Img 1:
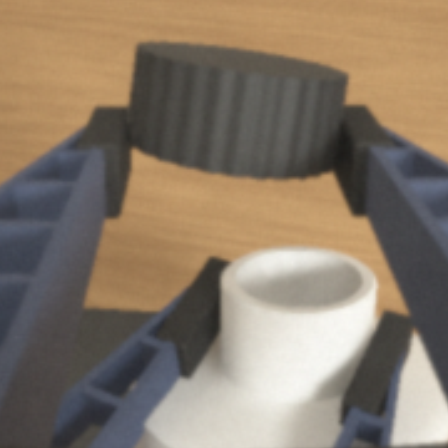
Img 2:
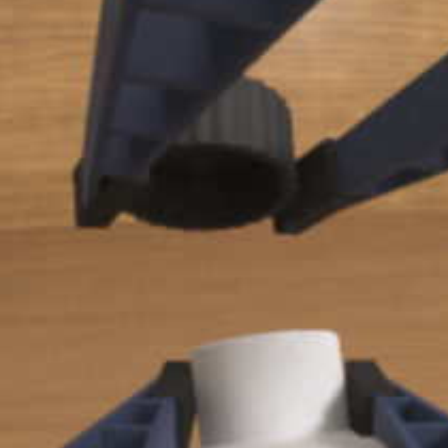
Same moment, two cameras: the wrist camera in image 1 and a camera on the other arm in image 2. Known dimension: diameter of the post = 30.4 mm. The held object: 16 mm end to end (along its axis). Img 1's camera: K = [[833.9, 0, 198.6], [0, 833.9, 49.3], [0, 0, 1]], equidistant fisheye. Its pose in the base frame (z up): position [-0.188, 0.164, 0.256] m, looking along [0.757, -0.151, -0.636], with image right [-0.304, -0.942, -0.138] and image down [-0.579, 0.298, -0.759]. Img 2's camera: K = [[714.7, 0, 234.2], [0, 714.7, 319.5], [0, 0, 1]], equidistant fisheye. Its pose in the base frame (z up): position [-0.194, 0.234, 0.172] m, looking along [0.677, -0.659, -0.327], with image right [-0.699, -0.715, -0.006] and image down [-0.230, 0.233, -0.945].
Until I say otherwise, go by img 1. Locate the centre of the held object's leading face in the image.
[229, 150]
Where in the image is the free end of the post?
[299, 277]
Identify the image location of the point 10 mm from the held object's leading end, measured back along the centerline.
[237, 94]
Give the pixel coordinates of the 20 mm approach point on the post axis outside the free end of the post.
[303, 182]
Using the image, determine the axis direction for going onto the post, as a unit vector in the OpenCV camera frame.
[0.00, 0.98, 0.19]
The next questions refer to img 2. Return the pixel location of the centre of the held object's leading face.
[203, 191]
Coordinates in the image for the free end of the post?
[264, 344]
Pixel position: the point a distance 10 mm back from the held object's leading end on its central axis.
[202, 148]
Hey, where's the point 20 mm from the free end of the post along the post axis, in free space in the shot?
[252, 250]
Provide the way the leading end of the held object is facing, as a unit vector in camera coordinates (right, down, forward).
[0.03, 0.95, -0.31]
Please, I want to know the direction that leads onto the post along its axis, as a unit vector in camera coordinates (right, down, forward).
[0.11, 0.98, -0.17]
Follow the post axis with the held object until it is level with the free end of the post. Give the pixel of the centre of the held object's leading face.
[219, 339]
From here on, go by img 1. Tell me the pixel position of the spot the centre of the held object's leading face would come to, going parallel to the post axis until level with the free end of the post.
[228, 298]
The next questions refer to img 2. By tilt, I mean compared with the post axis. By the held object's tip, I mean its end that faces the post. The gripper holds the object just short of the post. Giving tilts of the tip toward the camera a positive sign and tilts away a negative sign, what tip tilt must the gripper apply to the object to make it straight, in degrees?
-8°
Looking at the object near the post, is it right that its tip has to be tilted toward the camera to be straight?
No
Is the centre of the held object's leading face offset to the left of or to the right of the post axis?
Left
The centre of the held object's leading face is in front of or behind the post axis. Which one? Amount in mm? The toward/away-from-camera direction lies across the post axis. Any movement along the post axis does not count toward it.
14.1 mm in front
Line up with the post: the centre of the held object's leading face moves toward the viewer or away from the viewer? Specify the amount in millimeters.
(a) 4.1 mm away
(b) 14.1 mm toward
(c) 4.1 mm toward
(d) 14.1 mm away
d
